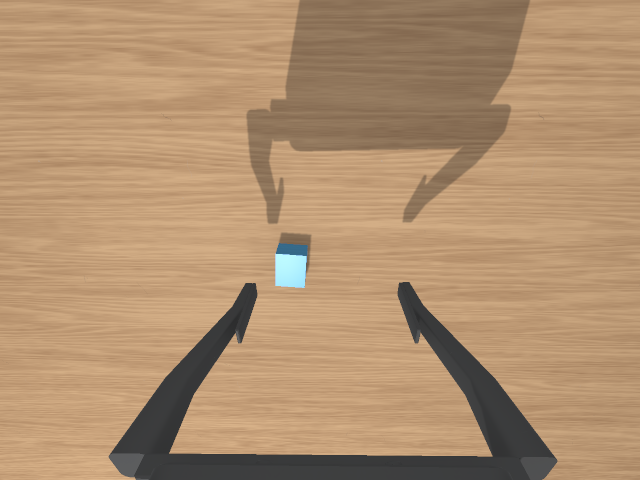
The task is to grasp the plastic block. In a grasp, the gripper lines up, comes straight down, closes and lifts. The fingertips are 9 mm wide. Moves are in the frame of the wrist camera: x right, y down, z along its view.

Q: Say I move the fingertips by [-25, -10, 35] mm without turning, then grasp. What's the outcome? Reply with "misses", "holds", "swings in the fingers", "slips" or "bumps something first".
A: holds

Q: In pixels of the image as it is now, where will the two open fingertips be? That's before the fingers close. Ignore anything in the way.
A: [233, 265] and [348, 265]

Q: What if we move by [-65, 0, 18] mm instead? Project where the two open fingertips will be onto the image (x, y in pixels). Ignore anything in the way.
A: [163, 284] and [289, 283]

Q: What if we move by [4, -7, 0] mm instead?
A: [263, 277] and [404, 277]
